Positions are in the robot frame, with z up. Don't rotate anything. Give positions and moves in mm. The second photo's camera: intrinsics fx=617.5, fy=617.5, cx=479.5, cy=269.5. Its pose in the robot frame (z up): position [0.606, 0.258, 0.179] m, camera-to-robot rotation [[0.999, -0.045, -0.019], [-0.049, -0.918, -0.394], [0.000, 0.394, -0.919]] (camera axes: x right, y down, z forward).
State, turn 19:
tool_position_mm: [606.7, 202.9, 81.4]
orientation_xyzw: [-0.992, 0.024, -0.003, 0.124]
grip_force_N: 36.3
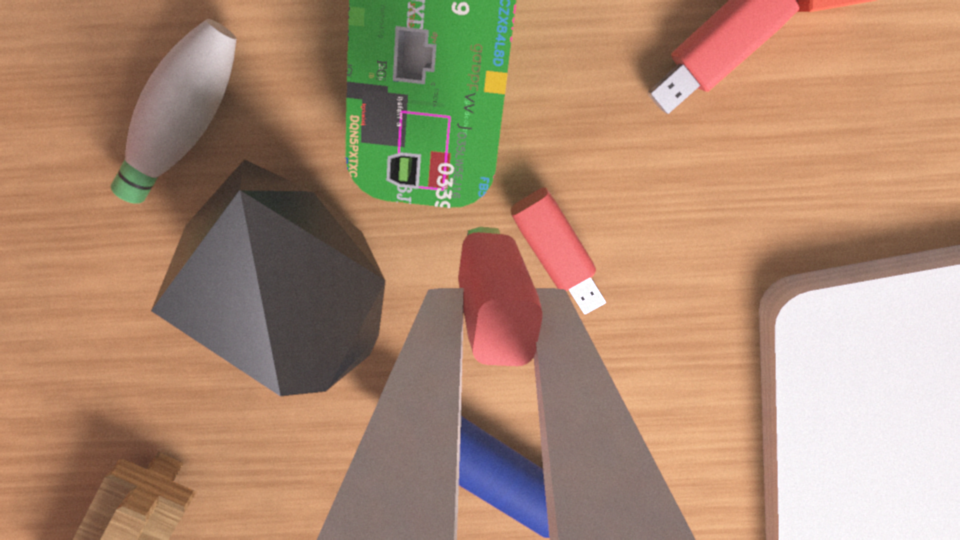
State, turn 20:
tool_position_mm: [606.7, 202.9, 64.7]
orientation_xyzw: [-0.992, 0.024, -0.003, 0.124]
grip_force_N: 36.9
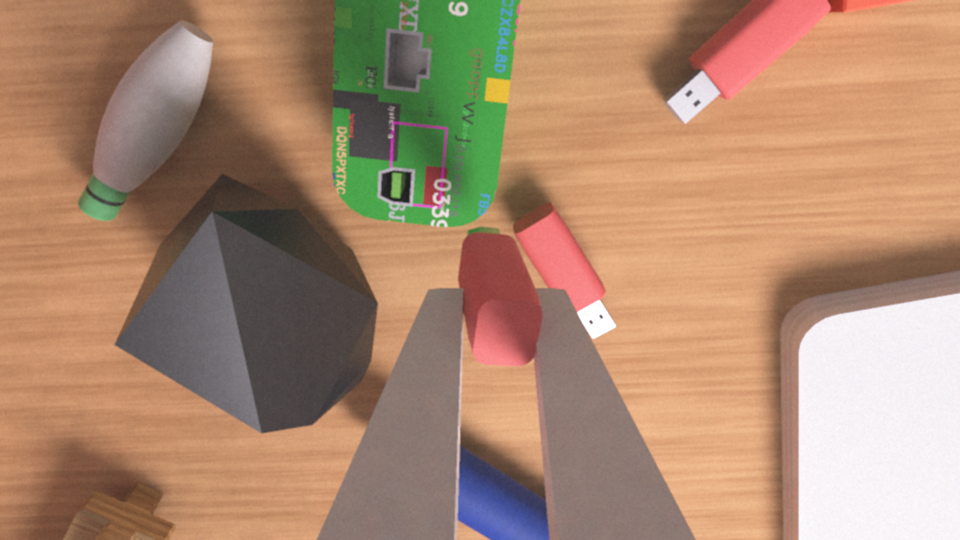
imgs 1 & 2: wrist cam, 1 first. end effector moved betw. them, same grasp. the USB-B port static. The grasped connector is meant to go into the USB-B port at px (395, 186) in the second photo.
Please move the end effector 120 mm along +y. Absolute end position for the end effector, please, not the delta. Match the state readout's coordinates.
[606.7, 322.9, 64.7]

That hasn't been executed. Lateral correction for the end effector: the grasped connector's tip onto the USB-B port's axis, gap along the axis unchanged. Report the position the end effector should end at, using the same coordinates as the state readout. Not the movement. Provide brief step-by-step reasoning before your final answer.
Now at [606.7, 202.9, 64.7]
Move by [-21.0, 11.4, 0.0]
x: 606.7 - 21.0 = 585.7
y: 202.9 + 11.4 = 214.3
z: 64.7 + 0.0 = 64.7
Final answer: [585.7, 214.3, 64.7]

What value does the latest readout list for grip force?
36.9 N
